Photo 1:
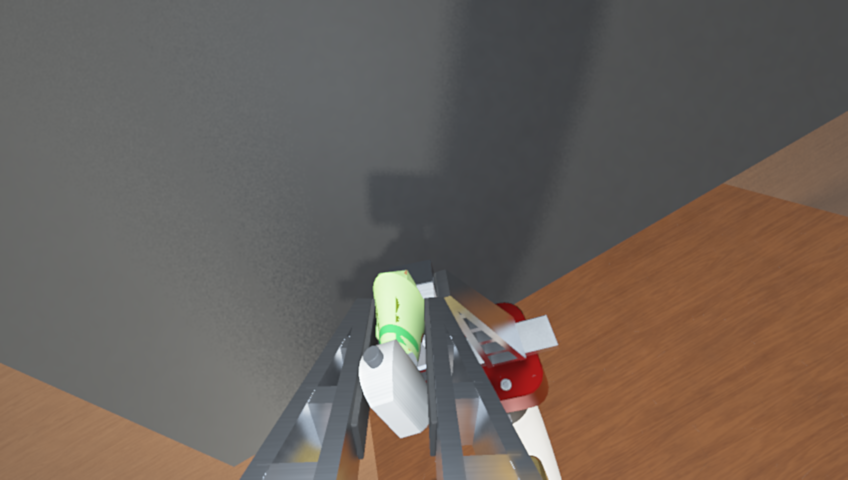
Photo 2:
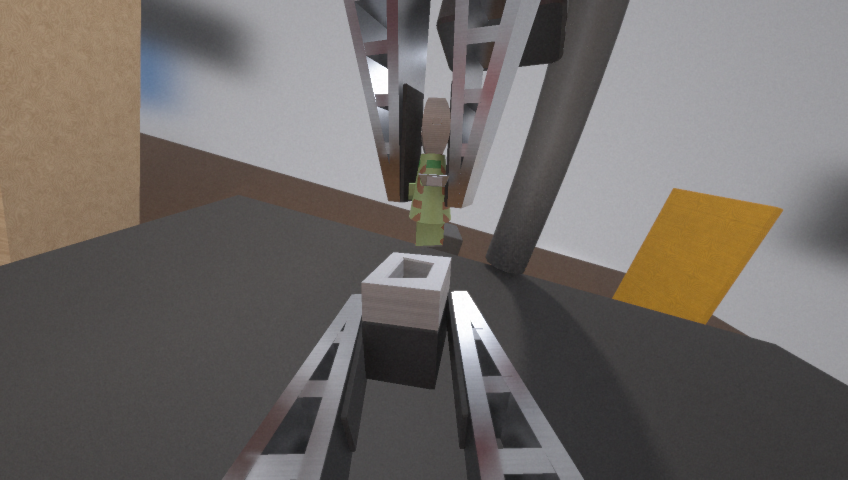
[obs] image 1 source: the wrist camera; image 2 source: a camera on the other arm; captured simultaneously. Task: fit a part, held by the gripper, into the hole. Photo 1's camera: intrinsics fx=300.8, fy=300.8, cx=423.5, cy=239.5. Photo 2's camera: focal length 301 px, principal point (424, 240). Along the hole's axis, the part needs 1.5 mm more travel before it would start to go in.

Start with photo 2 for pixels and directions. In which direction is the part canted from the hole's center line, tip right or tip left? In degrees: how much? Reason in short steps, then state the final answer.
Tip at (428, 242)
30 mm back along its center line: (433, 140)
If it were straight, that would be at (433, 140)
The difference has a component of 0.7 px right
At about 3.48 px/mm, that's 0.7 / 3.48 = 0.2 mm
Its rear end leans asin(0.2 / 30) = 0° that way
So: 0°
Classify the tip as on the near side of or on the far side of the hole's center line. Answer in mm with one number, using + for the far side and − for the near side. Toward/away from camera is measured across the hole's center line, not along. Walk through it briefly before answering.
Photo 2: tip at (428, 242), hole at (412, 268)
Photo 1: tip at (402, 285), hole at (417, 330)
Let g be the gap along the axis, d the offset away from photo 2's camera, and s the offset to the right in photo 2
s ≈ 4.1 mm
In photo 2 it looks 8.2 mm out along the axis: 0.95 g + 0.33 d - 0.01 s = 8.2
In photo 1 it looks -13.1 mm out along the axis: 0.73 g - 0.63 d - 0.27 s = -13.1
Solving: g = 1.5 mm, d = 20.7 mm
So: 20.7
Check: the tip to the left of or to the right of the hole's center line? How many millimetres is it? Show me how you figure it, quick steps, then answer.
Tip at (428, 242), hole at (412, 268)
Gap along the axis ≈ 1.5 mm
Pushed straight in, it lands at (428, 246)
Its miss has a component of 14.7 px right
Scale that way ≈ 3.59 px/mm
Offset = 14.7 / 3.59 = 4.1 mm
So: right, 4.1 mm
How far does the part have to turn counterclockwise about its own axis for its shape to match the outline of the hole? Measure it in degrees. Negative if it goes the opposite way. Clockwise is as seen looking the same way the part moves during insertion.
-12
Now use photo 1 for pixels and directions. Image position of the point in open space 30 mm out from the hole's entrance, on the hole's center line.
(418, 418)
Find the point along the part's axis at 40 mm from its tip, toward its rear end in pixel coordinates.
(397, 418)
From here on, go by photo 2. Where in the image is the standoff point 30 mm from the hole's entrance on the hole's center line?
(416, 139)
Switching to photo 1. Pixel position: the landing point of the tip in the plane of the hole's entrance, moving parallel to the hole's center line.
(402, 282)
